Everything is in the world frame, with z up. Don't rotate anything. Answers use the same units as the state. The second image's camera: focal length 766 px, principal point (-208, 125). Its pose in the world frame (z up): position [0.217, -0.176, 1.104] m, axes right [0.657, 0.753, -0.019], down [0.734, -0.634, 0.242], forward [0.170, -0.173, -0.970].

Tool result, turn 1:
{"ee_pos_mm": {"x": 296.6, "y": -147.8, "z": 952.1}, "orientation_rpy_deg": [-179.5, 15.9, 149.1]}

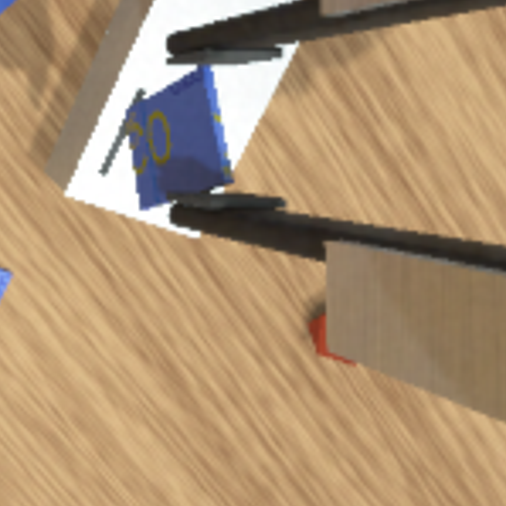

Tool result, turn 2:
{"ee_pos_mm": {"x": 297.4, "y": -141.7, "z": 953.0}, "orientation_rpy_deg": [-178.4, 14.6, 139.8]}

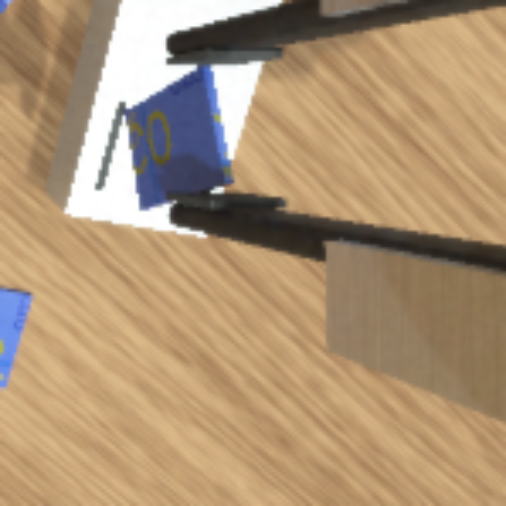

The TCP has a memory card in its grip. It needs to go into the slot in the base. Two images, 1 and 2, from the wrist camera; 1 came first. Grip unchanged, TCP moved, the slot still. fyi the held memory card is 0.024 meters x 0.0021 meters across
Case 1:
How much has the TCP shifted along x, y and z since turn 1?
{"x": 0.8, "y": 6.1, "z": 0.9}
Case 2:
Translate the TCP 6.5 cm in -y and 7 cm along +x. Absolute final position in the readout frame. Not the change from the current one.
{"x": 367.4, "y": -206.7, "z": 953.0}
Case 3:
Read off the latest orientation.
[-178.4, 14.6, 139.8]
